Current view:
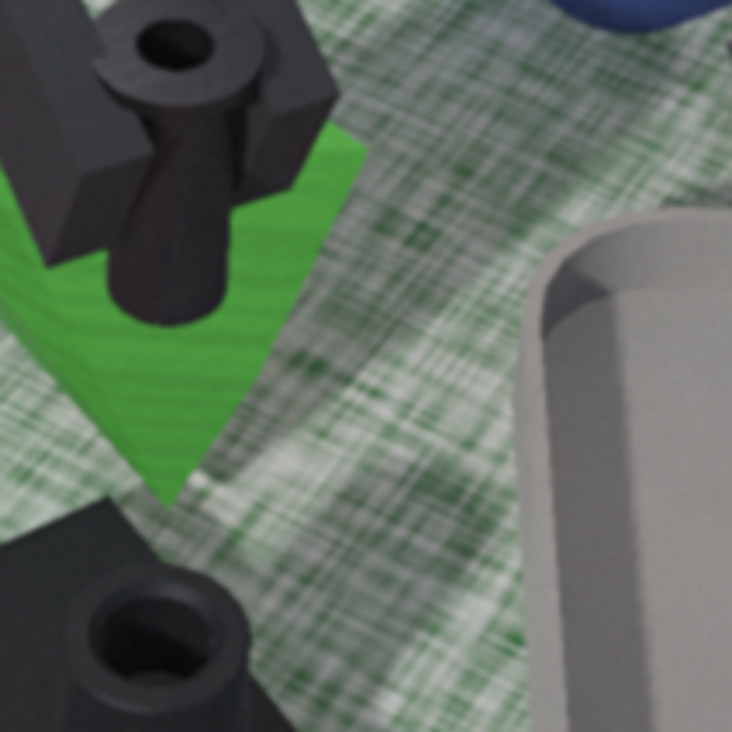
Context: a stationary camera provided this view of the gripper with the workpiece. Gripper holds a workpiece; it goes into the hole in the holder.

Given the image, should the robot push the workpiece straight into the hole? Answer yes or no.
Yes. It's lined up and straight, so slide it straight in.
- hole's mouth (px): (156, 634)
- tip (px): (167, 283)
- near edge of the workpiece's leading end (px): (166, 327)
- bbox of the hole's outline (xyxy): [98, 589, 213, 680]
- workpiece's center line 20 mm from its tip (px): (172, 143)
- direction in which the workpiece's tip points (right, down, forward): [-0.07, 0.67, 0.74]
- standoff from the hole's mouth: 59.2 mm
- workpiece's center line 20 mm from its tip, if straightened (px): (170, 143)
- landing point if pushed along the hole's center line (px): (158, 634)
